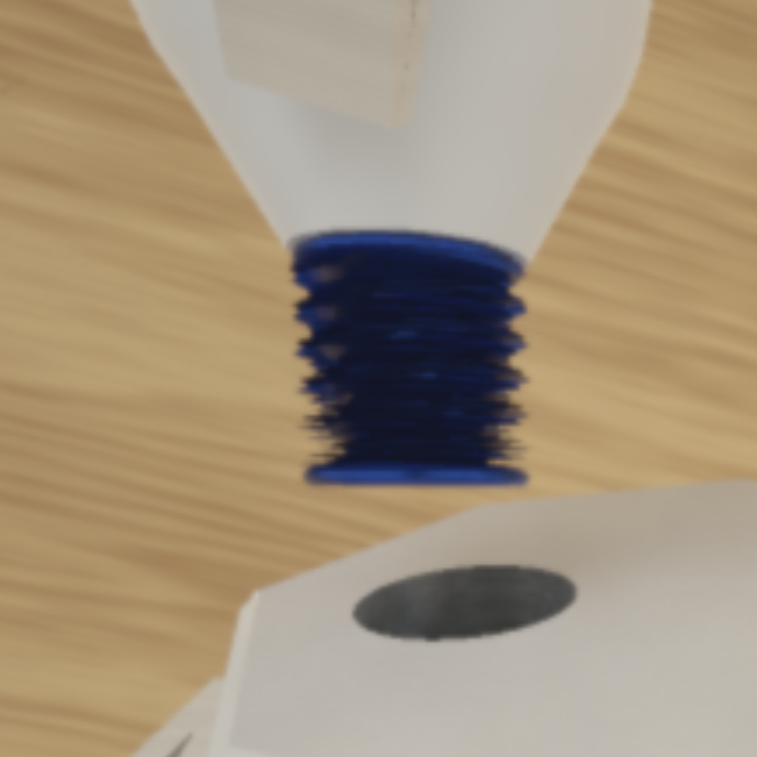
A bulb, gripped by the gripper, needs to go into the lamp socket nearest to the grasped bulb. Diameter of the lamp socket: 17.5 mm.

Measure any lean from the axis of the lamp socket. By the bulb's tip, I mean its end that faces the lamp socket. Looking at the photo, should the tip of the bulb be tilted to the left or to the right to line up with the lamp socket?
To the right.

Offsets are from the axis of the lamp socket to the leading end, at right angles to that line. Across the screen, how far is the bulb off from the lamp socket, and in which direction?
2 mm to the left

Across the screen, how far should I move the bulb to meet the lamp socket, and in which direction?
2 mm to the right

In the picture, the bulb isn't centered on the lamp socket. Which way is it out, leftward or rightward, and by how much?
Leftward, 2 mm

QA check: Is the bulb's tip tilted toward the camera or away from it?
The tip is tilted 15° toward the camera.

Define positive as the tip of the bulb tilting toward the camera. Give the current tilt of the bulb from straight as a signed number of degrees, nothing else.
15

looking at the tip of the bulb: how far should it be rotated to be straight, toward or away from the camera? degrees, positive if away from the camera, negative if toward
+15°
